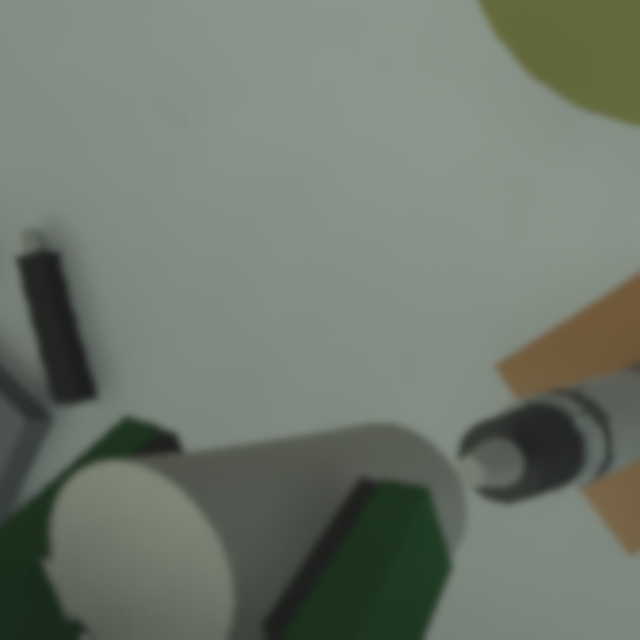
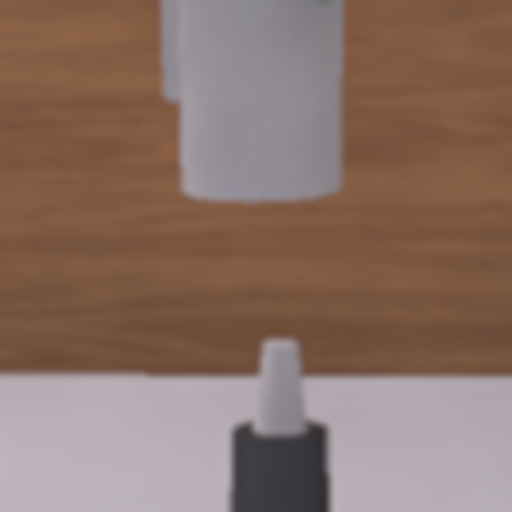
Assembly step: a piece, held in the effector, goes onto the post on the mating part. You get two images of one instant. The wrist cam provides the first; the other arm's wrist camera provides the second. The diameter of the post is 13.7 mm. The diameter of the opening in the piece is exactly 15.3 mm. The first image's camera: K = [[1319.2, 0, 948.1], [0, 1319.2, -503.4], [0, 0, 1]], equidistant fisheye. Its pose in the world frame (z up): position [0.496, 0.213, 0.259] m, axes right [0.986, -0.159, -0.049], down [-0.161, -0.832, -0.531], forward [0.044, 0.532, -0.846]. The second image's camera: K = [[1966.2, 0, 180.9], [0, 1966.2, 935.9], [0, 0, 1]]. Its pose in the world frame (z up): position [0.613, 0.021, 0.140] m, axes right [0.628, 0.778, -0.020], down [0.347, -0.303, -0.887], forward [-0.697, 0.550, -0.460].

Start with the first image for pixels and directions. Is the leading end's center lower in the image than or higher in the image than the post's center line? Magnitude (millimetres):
1.4 mm lower
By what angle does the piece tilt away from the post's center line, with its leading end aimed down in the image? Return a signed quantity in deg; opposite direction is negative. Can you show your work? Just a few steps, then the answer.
Leading end at (392, 498)
50 mm back along its center line: (140, 567)
If it were straight, that would be at (140, 567)
The difference has a component of 0.0 px down in the image
At about 10.53 px/mm, that's 0.0 / 10.53 = 0.0 mm
Its tail end leans asin(0.0 / 50) = 0° that way
Answer: 0
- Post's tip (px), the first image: (469, 472)
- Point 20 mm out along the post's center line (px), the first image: (402, 494)
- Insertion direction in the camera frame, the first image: [0.05, 0.53, 0.85]
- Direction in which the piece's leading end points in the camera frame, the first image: [0.05, 0.53, 0.85]
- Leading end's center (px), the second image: (260, 191)
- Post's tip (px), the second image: (280, 343)
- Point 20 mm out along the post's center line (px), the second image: (281, 172)
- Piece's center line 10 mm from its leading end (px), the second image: (260, 102)
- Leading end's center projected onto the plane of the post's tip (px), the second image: (261, 341)
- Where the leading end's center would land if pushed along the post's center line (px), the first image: (452, 479)
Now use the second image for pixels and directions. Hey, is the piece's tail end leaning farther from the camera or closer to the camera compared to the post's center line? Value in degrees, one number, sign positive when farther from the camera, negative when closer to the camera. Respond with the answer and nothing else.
0
